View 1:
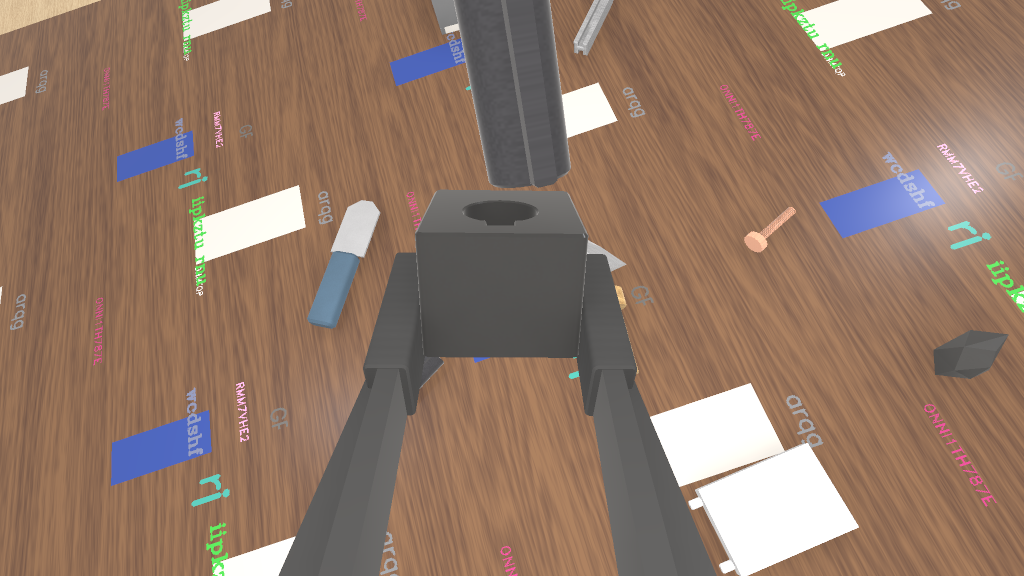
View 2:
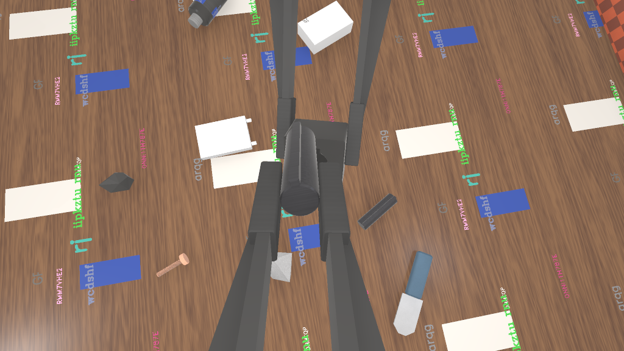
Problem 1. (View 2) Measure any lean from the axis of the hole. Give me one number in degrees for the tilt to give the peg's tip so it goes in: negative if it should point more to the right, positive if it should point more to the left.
-11°
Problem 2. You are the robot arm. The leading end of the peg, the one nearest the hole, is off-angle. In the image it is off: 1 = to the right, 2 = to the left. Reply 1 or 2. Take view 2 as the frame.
2
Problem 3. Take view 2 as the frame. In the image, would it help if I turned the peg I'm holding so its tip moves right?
Yes
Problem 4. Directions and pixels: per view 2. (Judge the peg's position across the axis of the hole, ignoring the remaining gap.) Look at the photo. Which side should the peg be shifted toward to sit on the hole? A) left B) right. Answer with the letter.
B
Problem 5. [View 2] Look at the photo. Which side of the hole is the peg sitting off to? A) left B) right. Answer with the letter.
A
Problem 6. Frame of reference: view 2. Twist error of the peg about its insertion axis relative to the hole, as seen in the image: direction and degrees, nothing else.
counterclockwise 13°
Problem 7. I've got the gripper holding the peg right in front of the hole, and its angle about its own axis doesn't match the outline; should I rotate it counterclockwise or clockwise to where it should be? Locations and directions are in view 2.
Rotate it 13° clockwise.
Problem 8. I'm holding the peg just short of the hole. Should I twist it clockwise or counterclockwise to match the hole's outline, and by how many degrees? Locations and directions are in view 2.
Clockwise, 13 degrees.
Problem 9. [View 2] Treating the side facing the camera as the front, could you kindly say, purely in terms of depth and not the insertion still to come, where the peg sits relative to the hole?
In front of it
